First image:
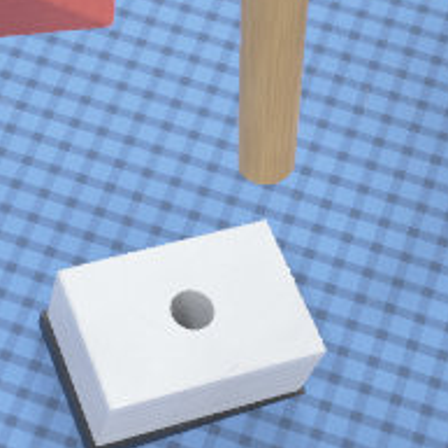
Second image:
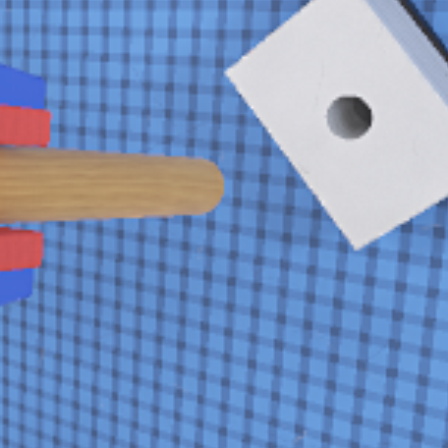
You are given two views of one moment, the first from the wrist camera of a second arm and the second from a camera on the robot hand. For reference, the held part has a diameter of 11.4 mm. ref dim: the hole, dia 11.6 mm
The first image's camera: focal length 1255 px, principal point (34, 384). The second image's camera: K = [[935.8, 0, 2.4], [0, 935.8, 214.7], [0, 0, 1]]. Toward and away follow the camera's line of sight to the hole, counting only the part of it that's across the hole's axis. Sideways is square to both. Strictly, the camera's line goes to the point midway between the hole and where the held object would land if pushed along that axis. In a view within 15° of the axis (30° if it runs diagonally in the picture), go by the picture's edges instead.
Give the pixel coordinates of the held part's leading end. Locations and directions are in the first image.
(266, 161)
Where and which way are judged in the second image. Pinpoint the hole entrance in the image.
(349, 117)
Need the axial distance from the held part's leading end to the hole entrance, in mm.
75
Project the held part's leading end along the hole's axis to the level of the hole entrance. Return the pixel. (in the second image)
(322, 119)
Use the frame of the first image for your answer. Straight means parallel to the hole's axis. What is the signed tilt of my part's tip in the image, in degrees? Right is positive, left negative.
14°
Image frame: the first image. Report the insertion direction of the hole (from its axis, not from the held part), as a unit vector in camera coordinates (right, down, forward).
[-0.10, 0.42, 0.90]
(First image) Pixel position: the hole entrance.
(192, 309)
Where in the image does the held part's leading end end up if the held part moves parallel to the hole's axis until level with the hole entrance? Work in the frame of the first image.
(188, 332)
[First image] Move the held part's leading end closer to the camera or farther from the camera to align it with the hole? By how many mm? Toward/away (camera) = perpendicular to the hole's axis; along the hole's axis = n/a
7 mm farther
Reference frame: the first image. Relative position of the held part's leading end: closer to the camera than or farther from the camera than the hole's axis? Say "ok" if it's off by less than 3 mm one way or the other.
closer
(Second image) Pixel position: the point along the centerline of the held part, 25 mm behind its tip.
(136, 185)
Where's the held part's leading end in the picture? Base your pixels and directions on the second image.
(197, 186)
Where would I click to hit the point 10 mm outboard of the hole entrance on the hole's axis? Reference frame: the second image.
(336, 124)
